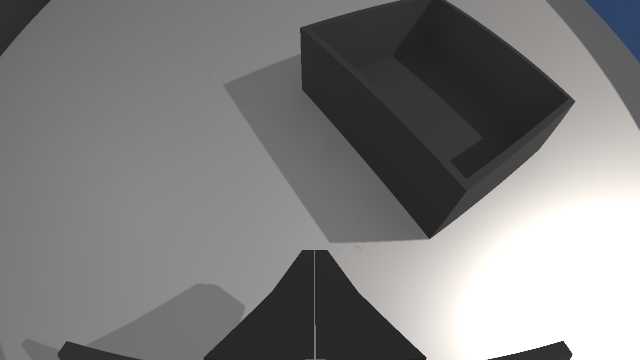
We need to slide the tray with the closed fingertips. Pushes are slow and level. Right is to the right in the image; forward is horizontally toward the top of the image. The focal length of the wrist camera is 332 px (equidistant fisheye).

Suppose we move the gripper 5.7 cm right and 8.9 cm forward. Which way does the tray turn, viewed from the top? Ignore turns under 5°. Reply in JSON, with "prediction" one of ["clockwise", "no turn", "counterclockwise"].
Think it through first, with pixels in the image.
The push goes from (314, 268) to (427, 95).
In the image, it goes mostly up.
The center of mass is at (434, 97). Projected to the push's height, it's at (444, 71).
The push's line passes through the center of mass.
Pushing up, through the center of mass, slides it with almost no turn.
Answer: {"prediction": "no turn"}

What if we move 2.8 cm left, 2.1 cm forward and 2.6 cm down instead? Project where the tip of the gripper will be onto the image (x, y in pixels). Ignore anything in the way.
(254, 239)

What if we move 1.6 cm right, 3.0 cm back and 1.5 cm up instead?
(371, 350)
